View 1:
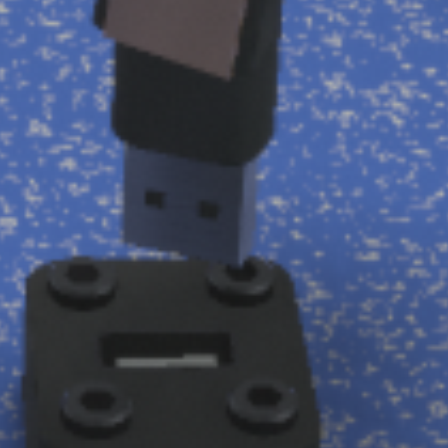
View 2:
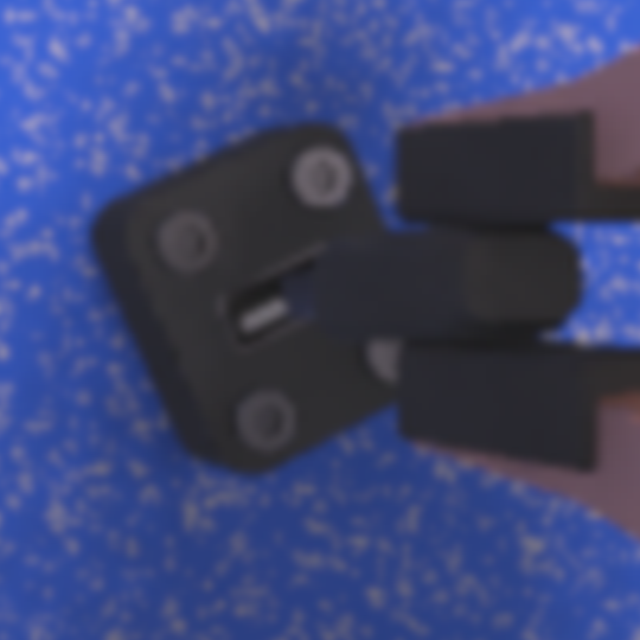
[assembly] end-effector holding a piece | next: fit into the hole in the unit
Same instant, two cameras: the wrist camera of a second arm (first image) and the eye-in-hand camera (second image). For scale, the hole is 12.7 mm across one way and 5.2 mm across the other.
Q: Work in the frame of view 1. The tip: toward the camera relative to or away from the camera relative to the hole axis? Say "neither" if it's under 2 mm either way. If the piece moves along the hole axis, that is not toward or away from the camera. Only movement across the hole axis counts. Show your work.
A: View 1: tip at (187, 245), hole at (166, 349)
View 2: tip at (340, 295), hole at (284, 297)
Let g be the gap along the axis, d the offset away from view 1's camera, and s the offset to the right in view 1
s ≈ 1.4 mm
In view 1 it looks 9.9 mm out along the axis: 0.79 g + 0.61 d = 9.9
In view 2 it looks -0.8 mm across the axis (down is positive): -0.92 d - 0.4 s = -0.8
Solving: g = 12.3 mm, d = 0.3 mm
Answer: neither
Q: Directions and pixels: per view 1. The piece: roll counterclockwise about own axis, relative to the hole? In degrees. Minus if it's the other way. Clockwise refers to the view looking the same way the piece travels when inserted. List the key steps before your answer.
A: Across its tip, its midline runs from (127, 232) to (247, 258)
Matched to the hole, that would run from (123, 246) to (250, 244)
So it's rolled about 24° clockwise
Answer: -24
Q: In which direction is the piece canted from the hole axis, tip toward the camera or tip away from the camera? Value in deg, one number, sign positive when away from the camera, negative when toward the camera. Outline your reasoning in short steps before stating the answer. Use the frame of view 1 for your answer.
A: Tip at (187, 245)
10 mm back along its center line: (191, 153)
If it were straight, that would be at (192, 157)
The difference has a component of 4.4 px away from the camera
At about 6.03 px/mm, that's 4.4 / 6.03 = 0.7 mm
Its rear end leans asin(0.7 / 10) = 4° that way, so its tip points toward the camera
Answer: -4
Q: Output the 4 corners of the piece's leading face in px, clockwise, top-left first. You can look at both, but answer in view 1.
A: (135, 221), (254, 246), (240, 269), (119, 244)
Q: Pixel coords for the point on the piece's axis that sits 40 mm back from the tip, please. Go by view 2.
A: (516, 278)
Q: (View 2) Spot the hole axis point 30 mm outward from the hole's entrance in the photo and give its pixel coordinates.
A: (402, 308)
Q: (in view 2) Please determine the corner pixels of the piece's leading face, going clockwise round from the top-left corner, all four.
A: (281, 273), (397, 270), (398, 316), (282, 319)
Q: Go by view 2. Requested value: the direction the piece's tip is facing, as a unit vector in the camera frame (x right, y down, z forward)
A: [-0.36, 0.09, 0.93]
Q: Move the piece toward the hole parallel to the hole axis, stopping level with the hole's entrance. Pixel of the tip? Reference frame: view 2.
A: (295, 291)
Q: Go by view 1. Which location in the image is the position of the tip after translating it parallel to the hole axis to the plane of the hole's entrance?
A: (180, 348)
